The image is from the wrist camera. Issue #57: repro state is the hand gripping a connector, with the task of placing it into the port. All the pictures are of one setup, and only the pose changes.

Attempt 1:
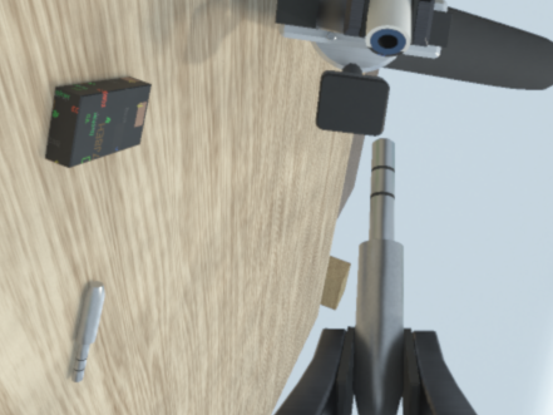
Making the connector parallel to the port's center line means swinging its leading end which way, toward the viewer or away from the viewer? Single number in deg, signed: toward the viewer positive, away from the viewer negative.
-3
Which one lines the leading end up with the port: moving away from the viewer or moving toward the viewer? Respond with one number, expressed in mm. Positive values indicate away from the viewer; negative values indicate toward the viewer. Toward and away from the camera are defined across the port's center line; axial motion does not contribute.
2.6
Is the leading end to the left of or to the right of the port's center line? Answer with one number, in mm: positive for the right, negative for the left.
0.0
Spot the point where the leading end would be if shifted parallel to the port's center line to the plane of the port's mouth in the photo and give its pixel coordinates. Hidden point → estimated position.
(388, 35)
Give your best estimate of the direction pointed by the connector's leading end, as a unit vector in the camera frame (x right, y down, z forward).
[0.02, -0.85, 0.52]

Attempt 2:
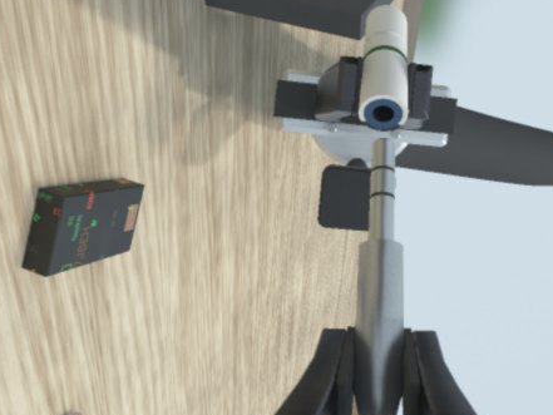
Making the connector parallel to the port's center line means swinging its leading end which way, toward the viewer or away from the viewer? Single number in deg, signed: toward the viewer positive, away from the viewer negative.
-14
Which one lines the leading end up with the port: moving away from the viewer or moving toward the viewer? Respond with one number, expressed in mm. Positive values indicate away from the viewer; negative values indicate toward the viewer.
1.4
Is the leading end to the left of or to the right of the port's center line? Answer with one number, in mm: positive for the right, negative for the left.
0.4
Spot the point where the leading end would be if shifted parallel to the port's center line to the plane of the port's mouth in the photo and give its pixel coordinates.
(384, 110)
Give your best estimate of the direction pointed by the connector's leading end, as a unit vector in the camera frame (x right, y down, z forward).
[0.02, -0.85, 0.52]

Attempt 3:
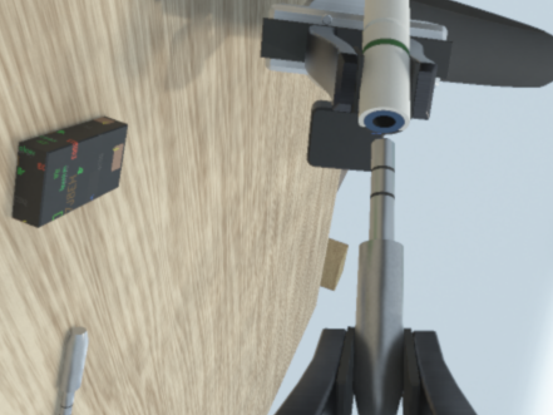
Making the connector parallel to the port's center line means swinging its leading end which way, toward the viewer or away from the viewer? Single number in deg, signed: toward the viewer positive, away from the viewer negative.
0
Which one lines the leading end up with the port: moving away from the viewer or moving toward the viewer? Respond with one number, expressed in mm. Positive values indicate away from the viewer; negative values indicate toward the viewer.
0.0
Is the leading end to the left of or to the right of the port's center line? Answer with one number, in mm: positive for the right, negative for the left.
0.0
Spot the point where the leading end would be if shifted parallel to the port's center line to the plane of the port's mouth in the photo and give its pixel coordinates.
(384, 121)
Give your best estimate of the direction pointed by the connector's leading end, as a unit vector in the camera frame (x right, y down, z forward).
[0.02, -0.85, 0.52]

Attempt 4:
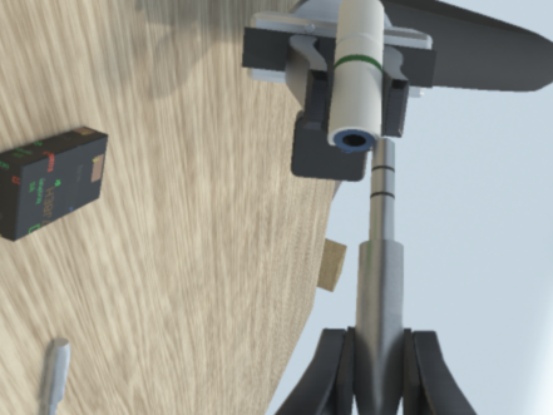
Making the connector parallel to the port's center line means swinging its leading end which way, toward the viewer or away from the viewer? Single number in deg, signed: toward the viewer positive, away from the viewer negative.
0
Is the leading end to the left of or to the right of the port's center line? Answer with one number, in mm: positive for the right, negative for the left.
8.1
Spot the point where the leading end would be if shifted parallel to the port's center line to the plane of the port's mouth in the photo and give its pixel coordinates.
(383, 141)
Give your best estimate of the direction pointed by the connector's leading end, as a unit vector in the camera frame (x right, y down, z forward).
[0.02, -0.85, 0.52]

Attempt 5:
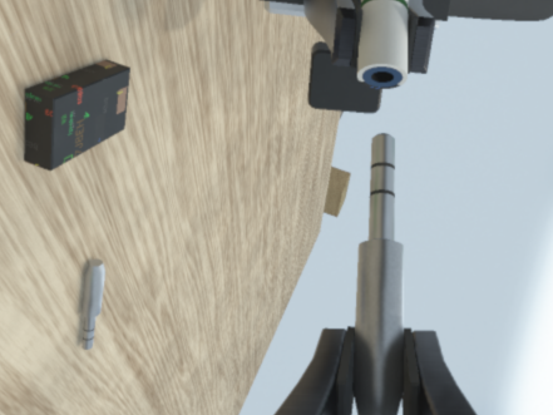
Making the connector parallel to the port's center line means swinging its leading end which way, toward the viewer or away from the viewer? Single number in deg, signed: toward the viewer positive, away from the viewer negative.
4
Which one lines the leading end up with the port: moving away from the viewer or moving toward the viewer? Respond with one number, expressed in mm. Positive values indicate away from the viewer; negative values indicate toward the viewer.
1.9
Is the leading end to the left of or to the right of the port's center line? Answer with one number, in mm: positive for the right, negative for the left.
0.7
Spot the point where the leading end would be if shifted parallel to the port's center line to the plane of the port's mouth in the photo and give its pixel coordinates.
(384, 73)
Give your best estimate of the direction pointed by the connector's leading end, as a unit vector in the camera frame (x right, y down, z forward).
[0.02, -0.88, 0.48]

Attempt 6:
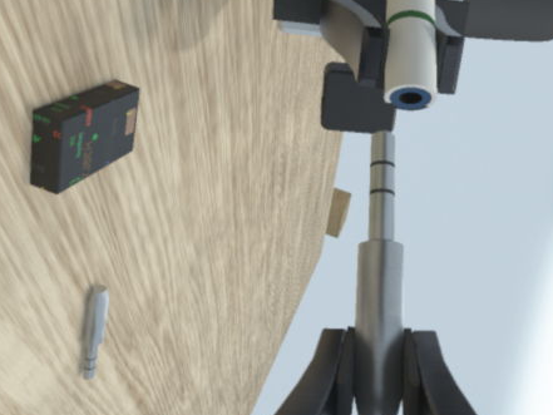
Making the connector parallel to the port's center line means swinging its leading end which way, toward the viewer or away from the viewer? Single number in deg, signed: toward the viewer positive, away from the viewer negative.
0
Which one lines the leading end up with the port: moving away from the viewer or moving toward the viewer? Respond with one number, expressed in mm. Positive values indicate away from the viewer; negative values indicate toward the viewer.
0.5
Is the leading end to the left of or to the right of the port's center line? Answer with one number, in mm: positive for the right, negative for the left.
-7.3
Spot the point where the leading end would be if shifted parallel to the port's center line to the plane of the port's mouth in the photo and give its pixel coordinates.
(384, 96)
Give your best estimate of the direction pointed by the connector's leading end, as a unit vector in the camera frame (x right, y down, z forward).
[0.02, -0.90, 0.44]

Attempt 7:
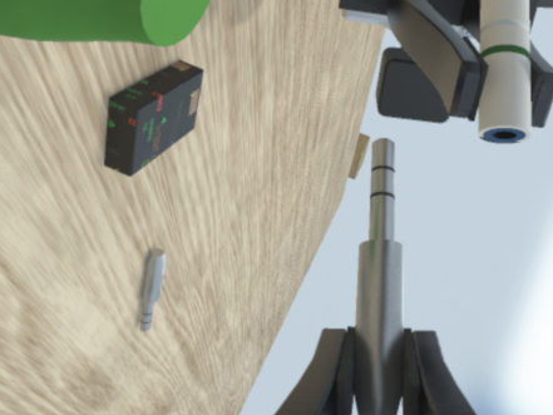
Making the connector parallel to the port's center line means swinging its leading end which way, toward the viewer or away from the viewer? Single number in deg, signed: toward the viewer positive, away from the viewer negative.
12
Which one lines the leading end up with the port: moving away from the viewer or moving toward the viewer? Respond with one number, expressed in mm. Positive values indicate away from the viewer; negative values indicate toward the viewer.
4.1
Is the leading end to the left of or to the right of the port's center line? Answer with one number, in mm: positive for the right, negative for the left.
-32.9
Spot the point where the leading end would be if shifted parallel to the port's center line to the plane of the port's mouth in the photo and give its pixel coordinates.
(385, 125)
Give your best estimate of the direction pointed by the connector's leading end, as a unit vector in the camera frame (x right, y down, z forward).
[0.02, -0.85, 0.52]

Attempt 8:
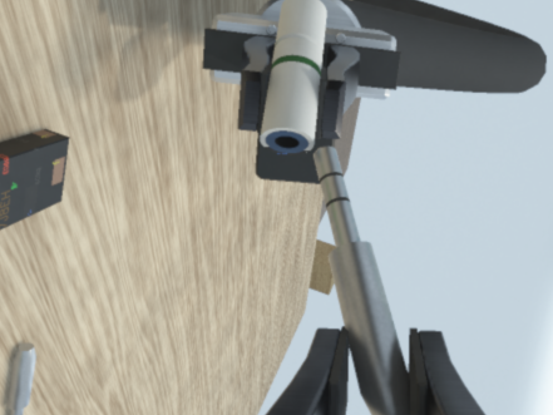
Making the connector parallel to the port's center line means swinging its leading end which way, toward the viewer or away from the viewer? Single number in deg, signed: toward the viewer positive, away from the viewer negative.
4
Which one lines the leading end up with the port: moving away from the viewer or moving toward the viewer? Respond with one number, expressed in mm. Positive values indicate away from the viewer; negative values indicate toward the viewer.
-1.2
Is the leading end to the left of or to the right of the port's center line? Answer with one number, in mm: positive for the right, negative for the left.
10.2
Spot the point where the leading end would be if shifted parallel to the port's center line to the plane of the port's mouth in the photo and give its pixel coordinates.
(324, 148)
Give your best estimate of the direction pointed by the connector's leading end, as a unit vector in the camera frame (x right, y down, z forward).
[-0.27, -0.81, 0.53]
